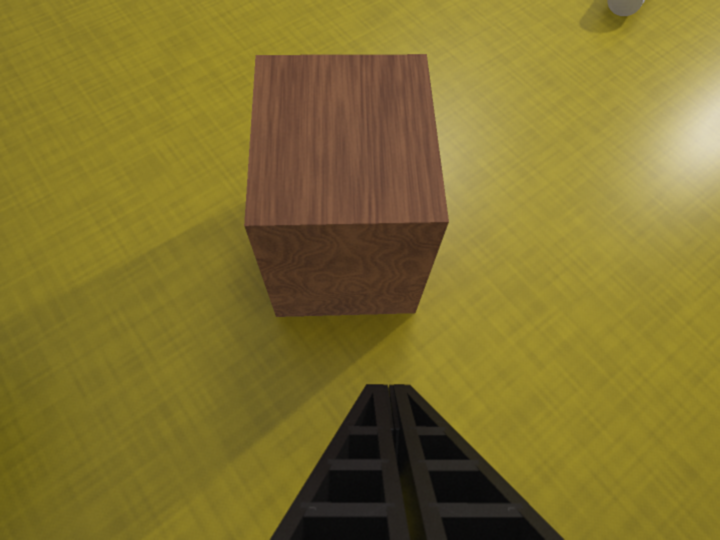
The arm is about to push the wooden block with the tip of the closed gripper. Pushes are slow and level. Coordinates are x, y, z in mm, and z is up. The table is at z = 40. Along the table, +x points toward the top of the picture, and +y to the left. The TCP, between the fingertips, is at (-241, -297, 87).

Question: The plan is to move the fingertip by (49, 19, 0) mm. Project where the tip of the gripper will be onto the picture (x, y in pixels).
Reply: (315, 228)

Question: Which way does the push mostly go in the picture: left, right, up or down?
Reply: up

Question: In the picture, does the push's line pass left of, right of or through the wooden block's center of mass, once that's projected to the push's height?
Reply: Left of it

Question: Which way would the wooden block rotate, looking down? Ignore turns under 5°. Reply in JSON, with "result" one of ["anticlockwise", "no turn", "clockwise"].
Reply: {"result": "clockwise"}
